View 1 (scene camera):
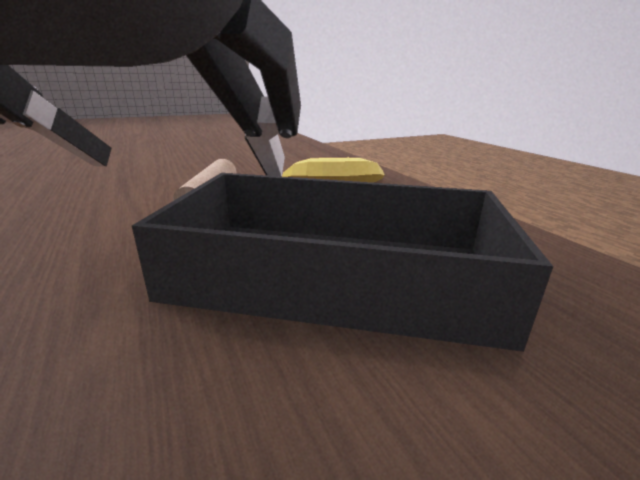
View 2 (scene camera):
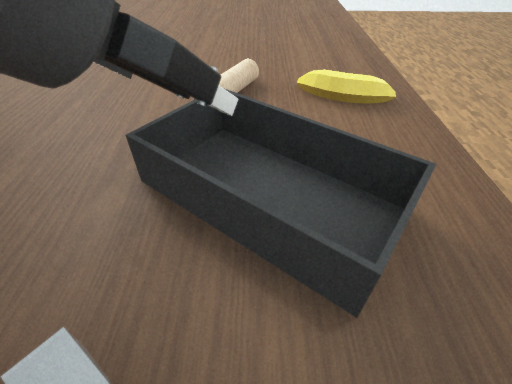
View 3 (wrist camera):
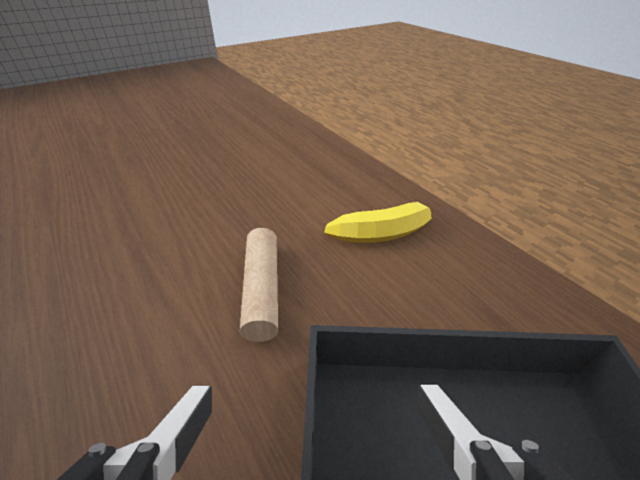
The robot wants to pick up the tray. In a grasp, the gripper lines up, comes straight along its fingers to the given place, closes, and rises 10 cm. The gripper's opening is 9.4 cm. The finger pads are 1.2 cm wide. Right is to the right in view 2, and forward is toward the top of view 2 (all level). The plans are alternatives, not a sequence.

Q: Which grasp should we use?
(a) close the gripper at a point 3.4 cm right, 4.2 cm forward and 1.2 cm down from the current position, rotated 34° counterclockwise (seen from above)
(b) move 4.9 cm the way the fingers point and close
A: (b)

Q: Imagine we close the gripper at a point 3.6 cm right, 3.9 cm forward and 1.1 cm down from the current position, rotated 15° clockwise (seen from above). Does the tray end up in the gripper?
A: No

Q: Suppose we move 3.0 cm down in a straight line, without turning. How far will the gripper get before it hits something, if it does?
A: All the way

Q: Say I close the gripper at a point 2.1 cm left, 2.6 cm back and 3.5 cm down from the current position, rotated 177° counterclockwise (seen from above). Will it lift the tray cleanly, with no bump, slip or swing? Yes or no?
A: Yes

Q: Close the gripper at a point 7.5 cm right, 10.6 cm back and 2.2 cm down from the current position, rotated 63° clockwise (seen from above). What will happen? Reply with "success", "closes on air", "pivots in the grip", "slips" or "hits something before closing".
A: pivots in the grip

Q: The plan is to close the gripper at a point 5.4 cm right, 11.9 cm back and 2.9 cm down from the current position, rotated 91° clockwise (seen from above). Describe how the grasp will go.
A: It's held firmly, and lifts cleanly.
